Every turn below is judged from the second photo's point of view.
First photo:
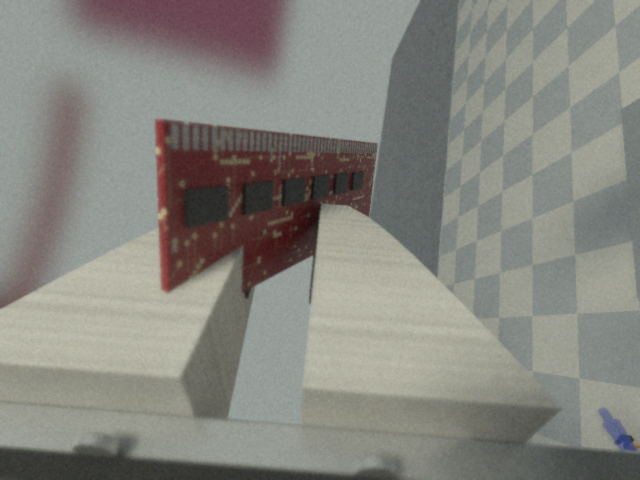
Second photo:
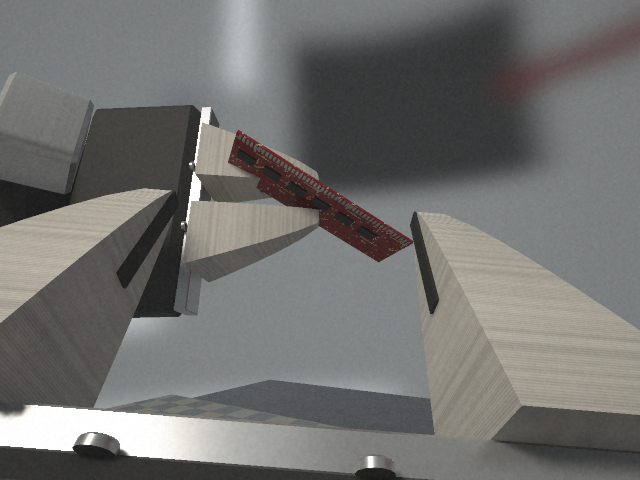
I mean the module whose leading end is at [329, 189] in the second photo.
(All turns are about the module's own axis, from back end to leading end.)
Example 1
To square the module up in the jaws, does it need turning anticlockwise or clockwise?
anticlockwise
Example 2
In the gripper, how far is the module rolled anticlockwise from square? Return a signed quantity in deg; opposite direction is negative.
-25
